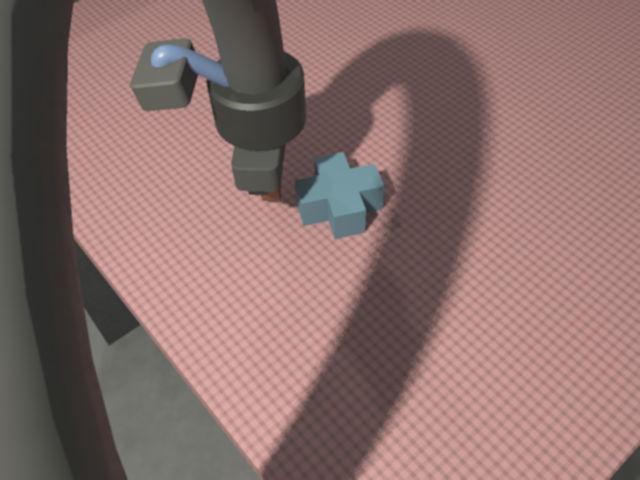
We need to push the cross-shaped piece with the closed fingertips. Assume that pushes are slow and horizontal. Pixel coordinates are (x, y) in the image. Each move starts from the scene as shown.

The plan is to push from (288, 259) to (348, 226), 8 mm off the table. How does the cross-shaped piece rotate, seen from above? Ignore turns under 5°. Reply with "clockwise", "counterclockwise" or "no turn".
counterclockwise

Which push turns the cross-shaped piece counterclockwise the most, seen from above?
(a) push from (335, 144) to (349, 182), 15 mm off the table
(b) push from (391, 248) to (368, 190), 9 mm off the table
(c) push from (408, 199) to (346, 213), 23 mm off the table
(b)

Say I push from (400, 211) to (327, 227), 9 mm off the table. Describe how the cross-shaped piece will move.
It slides, and turns clockwise by about 40° (seen from above).
